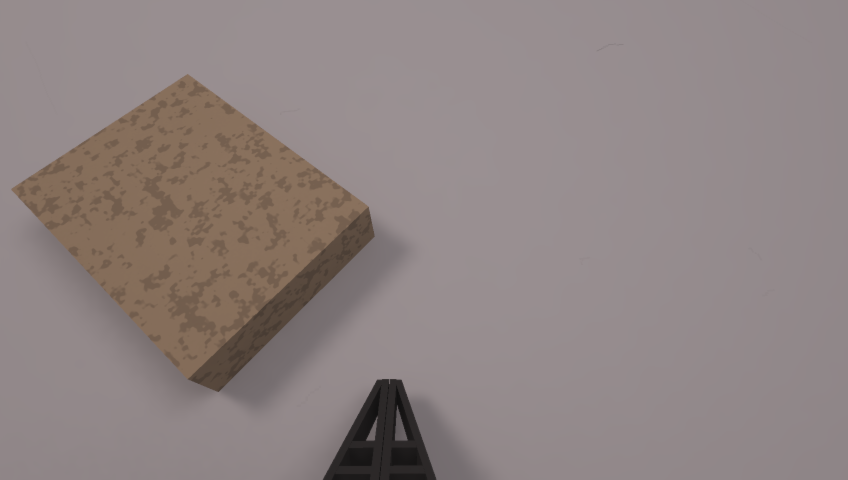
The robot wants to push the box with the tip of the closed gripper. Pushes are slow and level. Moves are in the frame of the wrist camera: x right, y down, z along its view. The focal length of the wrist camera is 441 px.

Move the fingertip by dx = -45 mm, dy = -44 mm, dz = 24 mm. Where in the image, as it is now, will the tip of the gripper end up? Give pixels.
(266, 240)

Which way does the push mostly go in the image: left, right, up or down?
up

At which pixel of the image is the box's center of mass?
(201, 213)

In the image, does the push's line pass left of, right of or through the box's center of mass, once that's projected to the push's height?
Right of it

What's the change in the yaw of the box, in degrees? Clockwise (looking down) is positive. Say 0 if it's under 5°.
-7

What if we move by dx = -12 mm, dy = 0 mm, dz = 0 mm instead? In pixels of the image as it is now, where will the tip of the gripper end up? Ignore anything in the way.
(348, 389)

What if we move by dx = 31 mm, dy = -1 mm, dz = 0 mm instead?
(494, 386)
